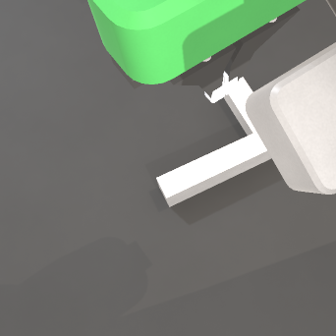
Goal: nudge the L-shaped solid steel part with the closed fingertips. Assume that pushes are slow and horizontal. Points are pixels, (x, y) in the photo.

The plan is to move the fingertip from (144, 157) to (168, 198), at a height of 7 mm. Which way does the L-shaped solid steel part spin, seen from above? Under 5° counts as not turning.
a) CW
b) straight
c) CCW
c
